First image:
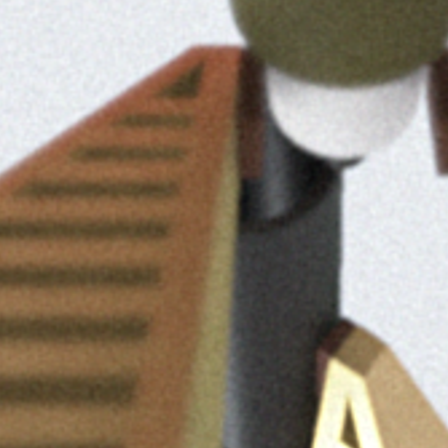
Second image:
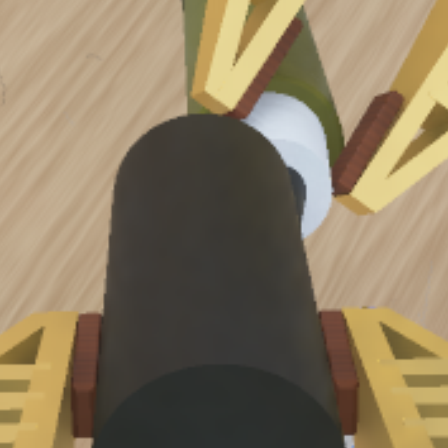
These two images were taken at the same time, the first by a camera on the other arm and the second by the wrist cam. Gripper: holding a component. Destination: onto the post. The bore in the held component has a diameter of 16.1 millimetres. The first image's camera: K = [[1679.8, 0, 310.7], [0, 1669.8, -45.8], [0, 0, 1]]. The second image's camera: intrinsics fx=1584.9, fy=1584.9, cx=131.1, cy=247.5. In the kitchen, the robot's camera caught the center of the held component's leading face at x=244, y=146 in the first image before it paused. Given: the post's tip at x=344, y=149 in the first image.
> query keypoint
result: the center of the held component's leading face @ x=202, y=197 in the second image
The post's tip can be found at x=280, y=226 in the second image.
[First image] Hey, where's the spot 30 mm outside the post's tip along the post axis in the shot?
x=341, y=288
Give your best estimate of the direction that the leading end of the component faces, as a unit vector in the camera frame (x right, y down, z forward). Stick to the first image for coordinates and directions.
[-0.01, -0.60, -0.80]
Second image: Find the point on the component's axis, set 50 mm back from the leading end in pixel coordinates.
x=216, y=430
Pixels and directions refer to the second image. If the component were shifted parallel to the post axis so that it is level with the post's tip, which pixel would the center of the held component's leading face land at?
x=201, y=189
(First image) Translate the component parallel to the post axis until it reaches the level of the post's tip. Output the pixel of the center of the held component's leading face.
x=243, y=134
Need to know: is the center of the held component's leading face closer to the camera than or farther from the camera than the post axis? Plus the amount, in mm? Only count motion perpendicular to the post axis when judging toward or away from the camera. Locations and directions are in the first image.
farther, 2.0 mm
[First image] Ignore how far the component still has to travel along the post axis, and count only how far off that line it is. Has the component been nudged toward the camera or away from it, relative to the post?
Away from it
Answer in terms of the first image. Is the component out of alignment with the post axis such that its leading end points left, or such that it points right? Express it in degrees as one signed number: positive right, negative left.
0
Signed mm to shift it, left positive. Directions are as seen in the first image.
-9.4 mm
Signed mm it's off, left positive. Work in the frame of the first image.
9.4 mm
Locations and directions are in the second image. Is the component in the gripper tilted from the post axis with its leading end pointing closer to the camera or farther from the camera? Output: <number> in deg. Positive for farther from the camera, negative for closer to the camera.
0
